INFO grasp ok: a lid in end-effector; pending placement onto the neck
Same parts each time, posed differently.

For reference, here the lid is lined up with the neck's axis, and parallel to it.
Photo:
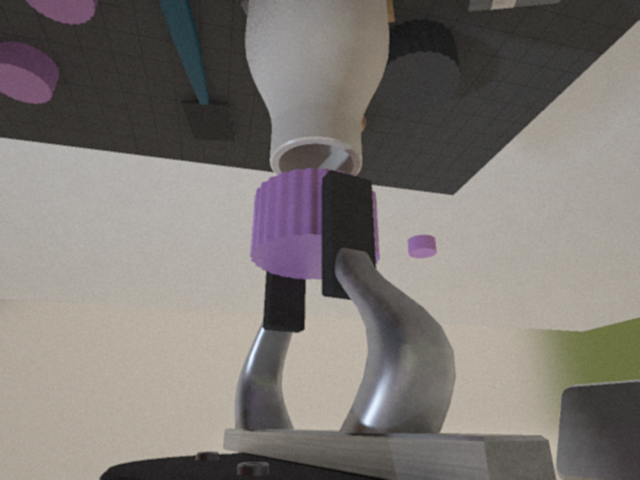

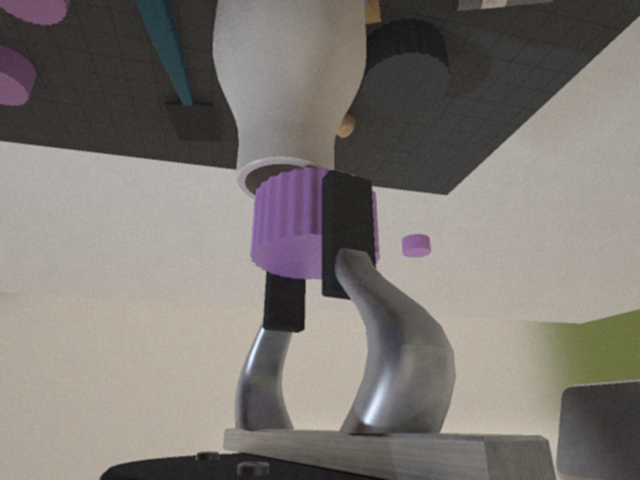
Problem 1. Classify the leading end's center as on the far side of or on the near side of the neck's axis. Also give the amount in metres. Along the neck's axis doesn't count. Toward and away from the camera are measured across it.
far side, 0.0035 m
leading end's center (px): (315, 200)
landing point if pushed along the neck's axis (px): (315, 192)
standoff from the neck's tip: 0.0025 m

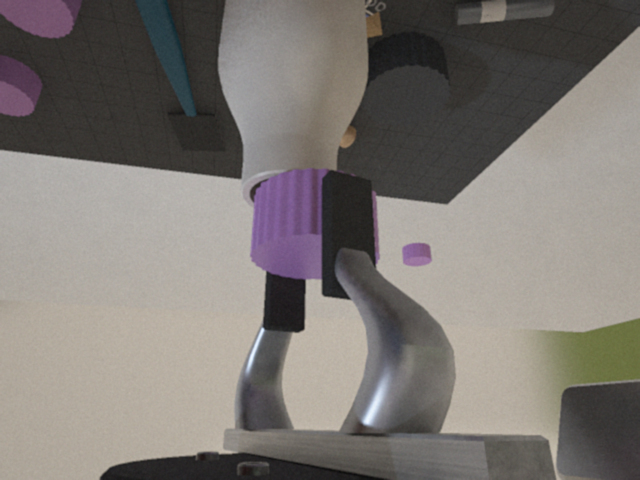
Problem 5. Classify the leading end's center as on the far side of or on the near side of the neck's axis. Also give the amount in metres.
far side, 0.0004 m
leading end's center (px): (315, 200)
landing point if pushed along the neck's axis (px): (315, 198)
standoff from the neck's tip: 0.0007 m

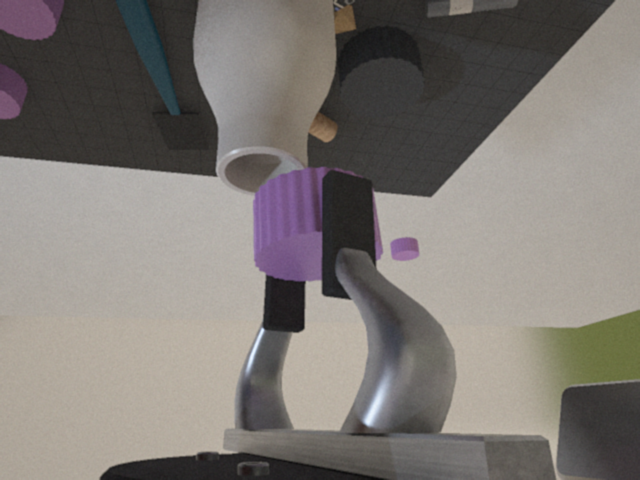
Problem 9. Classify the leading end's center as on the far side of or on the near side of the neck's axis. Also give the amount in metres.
near side, 0.0033 m
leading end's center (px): (314, 201)
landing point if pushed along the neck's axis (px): (313, 169)
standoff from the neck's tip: 0.0102 m

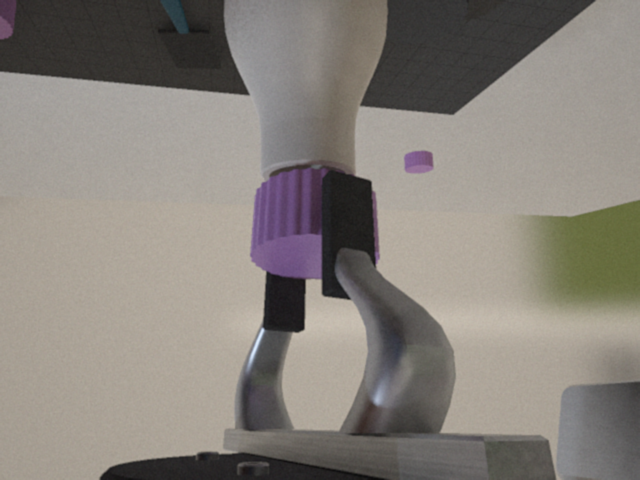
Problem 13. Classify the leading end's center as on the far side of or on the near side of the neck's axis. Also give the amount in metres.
far side, 0.0009 m
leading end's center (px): (315, 200)
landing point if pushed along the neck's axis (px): (315, 177)
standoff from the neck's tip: 0.0064 m

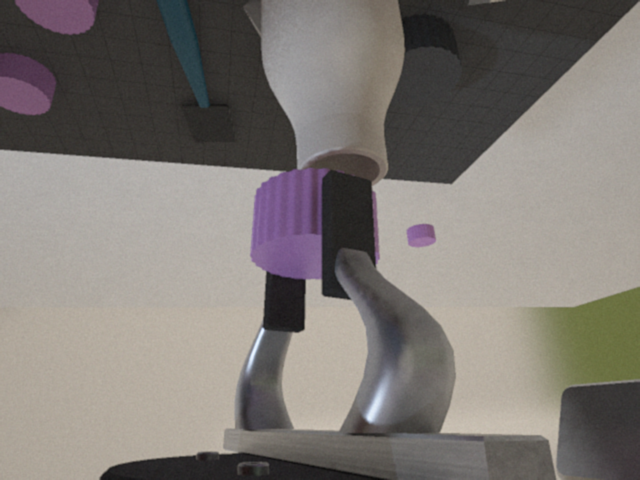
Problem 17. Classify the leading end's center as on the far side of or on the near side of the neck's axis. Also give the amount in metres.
near side, 0.0032 m
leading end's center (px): (315, 200)
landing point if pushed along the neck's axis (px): (314, 169)
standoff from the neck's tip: 0.0096 m

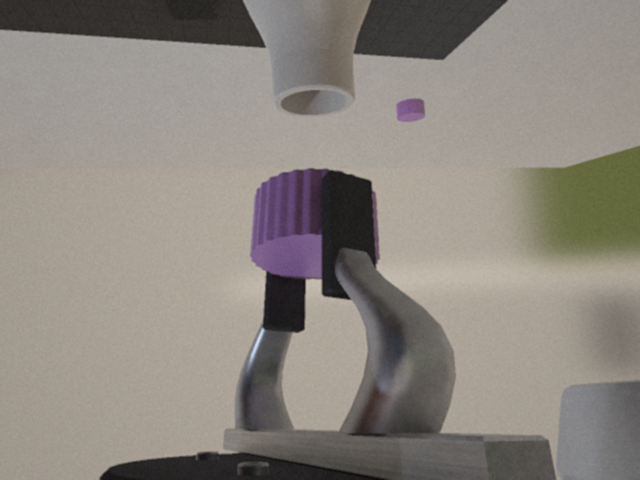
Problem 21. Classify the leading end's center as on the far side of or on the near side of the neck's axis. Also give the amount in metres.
near side, 0.0158 m
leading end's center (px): (315, 200)
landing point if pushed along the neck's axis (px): (308, 82)
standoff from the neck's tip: 0.0327 m

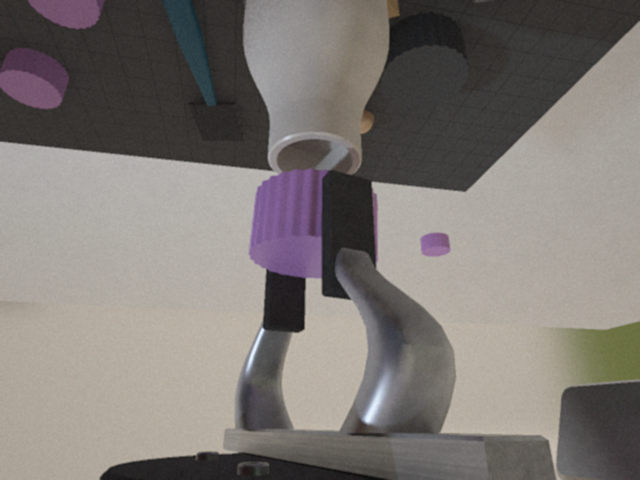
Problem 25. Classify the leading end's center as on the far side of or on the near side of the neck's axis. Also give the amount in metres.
far side, 0.0019 m
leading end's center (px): (316, 200)
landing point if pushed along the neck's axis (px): (317, 166)
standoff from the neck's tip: 0.0108 m
